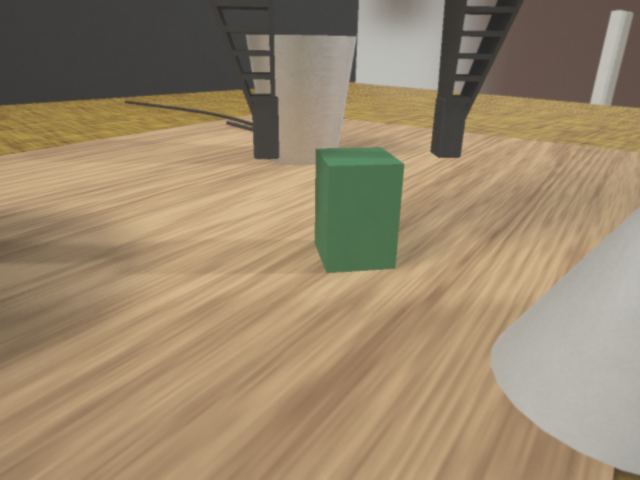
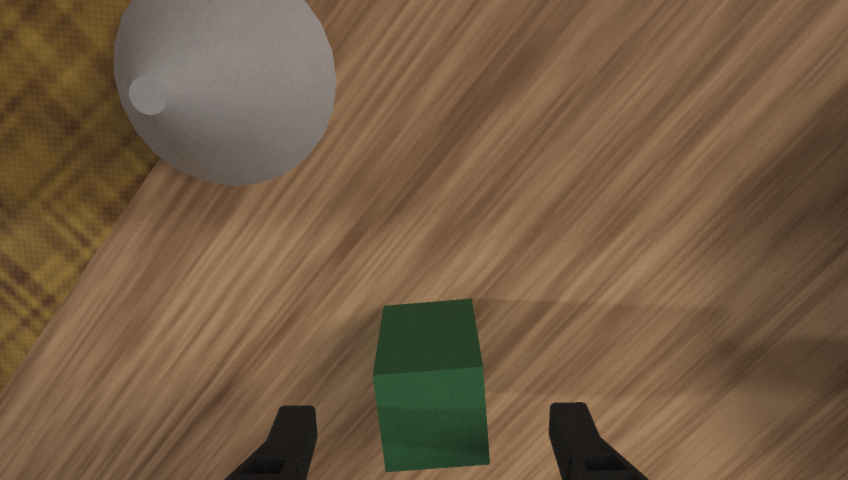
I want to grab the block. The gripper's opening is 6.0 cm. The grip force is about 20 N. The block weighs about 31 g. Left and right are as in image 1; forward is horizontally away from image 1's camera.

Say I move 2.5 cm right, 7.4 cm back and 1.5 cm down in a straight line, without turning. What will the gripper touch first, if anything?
The plastic cone
